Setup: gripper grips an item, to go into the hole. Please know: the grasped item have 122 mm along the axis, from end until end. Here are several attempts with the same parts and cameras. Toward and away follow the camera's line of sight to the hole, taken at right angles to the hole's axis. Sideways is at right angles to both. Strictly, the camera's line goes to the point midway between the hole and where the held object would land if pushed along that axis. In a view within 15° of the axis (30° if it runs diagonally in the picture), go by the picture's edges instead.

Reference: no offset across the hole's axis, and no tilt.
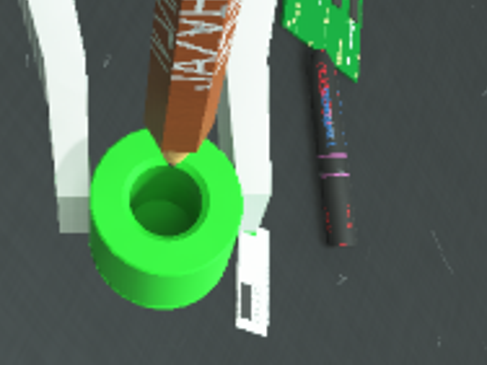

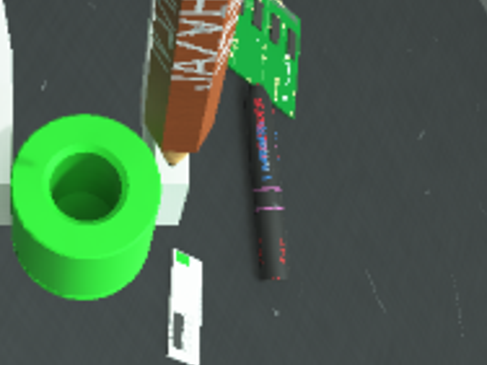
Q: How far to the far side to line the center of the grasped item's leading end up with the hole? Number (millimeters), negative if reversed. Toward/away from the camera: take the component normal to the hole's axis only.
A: 1
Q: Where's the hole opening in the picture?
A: (85, 183)
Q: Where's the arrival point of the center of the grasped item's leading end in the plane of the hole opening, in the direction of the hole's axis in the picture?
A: (161, 204)

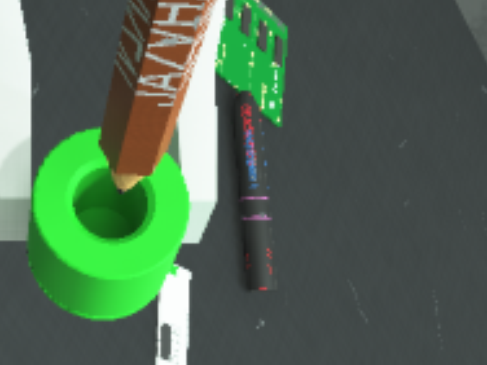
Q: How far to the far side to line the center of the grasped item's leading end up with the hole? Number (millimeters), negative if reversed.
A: 2
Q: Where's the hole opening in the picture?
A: (111, 200)
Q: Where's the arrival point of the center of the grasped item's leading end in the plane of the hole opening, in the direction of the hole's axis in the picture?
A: (114, 214)

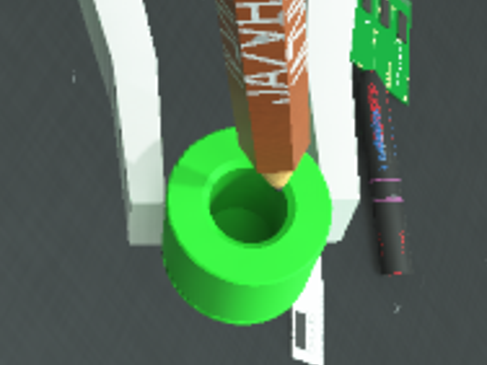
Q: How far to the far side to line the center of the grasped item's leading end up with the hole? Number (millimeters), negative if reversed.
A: -2
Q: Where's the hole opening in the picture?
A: (248, 202)
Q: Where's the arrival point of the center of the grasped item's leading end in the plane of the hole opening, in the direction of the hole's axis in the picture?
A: (274, 201)

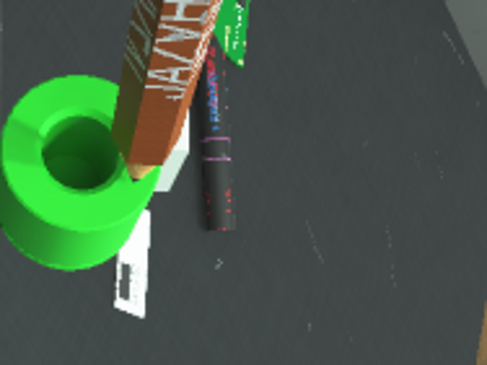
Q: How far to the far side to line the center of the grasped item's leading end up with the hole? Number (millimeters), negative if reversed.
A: 2
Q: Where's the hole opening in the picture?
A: (81, 149)
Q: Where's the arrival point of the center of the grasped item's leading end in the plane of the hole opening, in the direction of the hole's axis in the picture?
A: (133, 182)

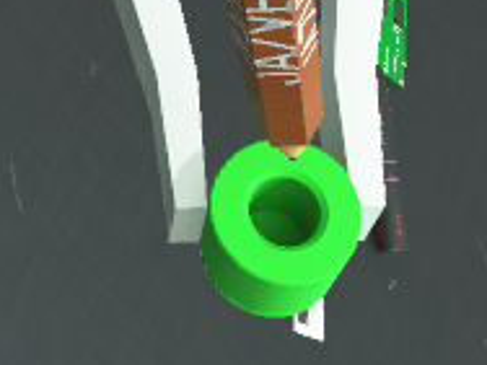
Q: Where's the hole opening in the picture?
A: (285, 209)
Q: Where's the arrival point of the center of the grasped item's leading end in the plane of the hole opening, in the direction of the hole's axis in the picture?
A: (272, 208)

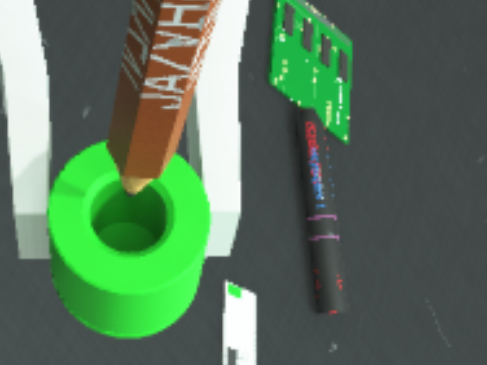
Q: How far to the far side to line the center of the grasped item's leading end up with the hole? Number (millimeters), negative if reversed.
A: -1
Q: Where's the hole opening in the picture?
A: (128, 212)
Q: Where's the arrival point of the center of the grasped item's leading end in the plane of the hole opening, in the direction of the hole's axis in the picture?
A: (128, 207)

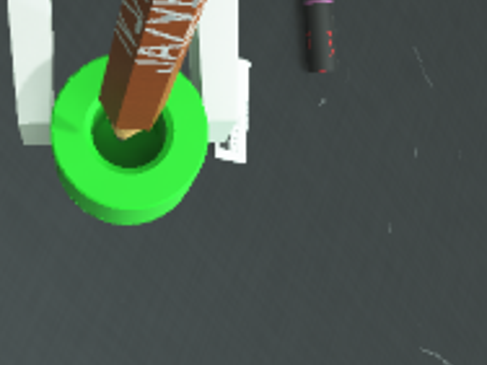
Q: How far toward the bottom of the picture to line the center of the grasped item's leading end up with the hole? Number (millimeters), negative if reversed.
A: -2
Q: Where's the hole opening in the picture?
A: (128, 129)
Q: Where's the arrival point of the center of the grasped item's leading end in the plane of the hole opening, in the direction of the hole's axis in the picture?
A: (119, 144)
